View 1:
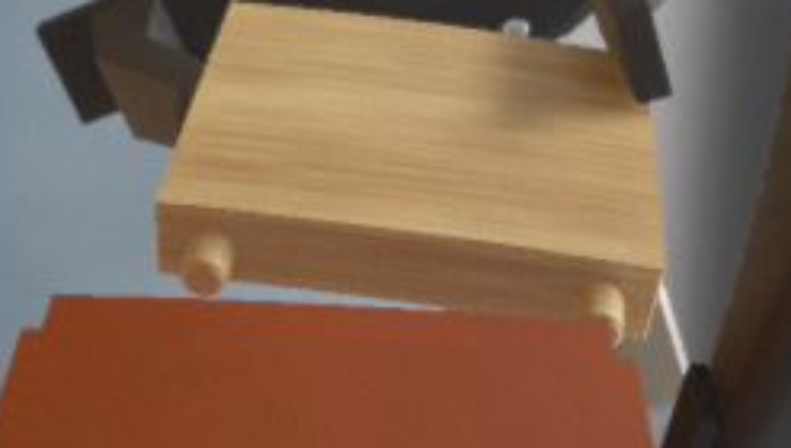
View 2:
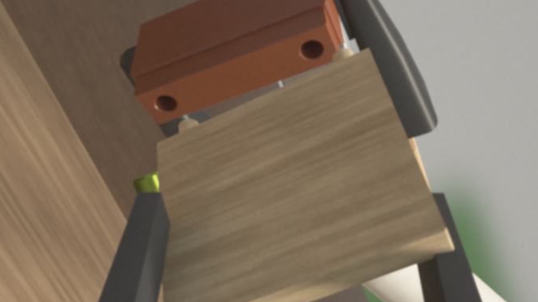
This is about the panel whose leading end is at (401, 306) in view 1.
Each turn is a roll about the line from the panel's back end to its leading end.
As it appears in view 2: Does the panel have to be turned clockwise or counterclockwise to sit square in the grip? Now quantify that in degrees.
Clockwise, 23 deg
